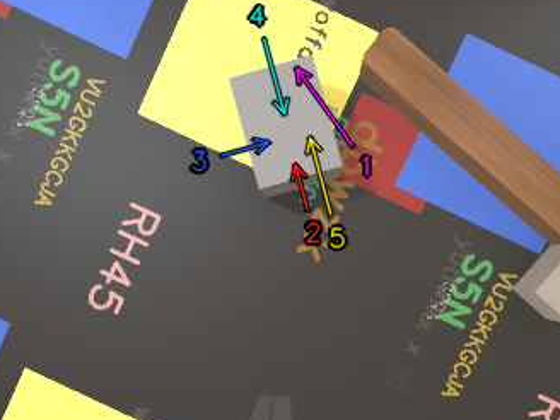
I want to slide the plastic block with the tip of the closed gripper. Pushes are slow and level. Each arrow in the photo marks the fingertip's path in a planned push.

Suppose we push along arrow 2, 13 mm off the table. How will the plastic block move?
It slides along with almost no turn.
